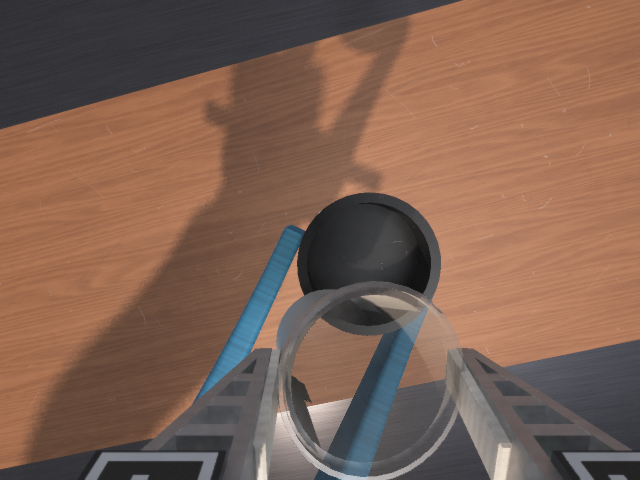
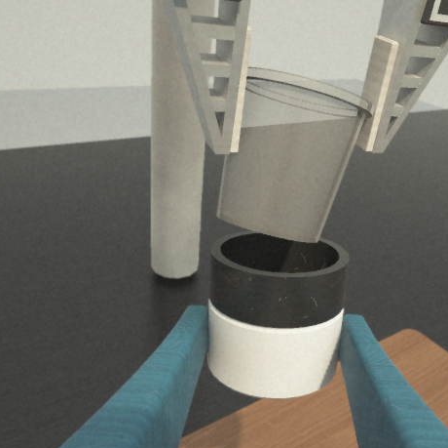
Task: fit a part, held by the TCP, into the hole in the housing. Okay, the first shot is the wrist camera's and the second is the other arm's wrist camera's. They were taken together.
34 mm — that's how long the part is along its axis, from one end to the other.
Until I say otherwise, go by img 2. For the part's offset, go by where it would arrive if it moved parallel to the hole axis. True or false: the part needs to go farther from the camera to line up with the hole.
True
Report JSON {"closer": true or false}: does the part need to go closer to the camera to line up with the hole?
{"closer": false}
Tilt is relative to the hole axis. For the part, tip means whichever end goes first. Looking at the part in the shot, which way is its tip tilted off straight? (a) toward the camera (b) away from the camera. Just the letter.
a
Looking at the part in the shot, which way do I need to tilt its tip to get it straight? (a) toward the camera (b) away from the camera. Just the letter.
b
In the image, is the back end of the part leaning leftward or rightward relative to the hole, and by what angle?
Rightward, 11°
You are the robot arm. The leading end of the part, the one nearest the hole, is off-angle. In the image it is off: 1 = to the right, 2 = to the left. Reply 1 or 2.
2
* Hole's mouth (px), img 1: (369, 264)
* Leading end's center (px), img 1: (326, 340)
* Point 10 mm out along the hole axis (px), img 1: (373, 269)
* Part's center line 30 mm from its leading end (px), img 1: (368, 374)
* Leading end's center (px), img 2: (267, 227)
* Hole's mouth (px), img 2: (279, 250)
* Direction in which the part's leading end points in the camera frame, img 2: [-0.25, 0.96, 0.12]
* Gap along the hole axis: 13.2 mm
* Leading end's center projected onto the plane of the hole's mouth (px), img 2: (264, 277)
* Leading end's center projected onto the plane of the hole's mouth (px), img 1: (325, 326)
